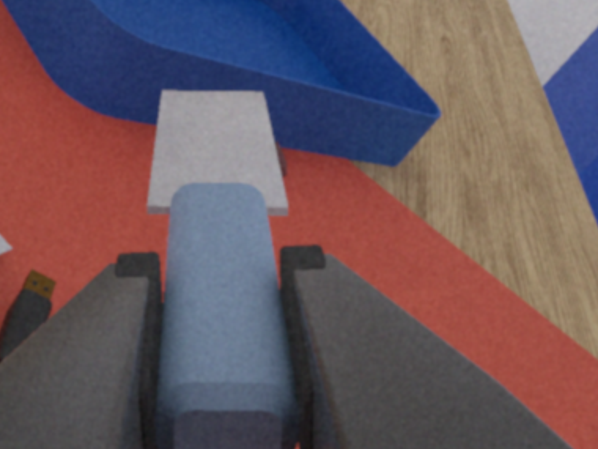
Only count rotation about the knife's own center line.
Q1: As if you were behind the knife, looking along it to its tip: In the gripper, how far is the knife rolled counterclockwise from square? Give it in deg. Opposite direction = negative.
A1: -3
